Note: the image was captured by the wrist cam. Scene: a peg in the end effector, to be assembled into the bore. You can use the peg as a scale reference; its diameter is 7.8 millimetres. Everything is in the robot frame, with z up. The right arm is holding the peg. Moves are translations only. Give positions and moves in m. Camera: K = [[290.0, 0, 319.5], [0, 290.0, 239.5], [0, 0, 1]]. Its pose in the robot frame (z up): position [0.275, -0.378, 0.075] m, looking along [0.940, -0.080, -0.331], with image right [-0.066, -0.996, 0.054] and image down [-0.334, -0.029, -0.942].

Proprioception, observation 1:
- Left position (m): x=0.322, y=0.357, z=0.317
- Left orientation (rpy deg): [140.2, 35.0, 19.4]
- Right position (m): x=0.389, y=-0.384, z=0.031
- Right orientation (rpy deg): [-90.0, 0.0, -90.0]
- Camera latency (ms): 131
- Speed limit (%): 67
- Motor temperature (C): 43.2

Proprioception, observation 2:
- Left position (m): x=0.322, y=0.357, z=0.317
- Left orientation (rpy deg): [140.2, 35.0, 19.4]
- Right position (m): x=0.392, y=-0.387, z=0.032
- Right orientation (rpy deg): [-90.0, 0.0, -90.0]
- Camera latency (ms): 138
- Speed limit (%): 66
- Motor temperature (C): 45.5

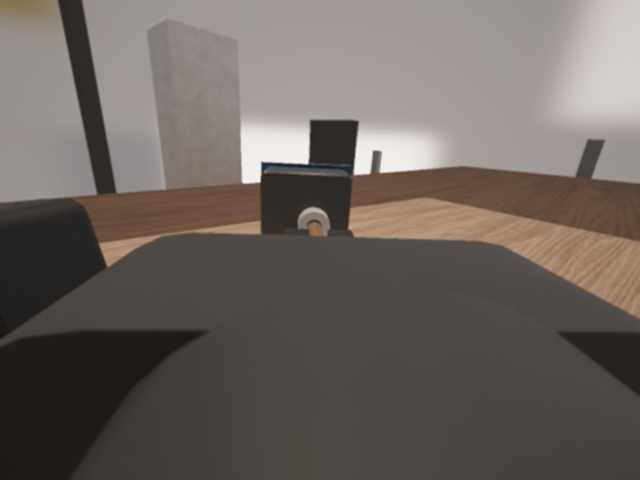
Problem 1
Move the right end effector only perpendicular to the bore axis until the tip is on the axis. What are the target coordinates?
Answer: x=0.392, y=-0.387, z=0.032
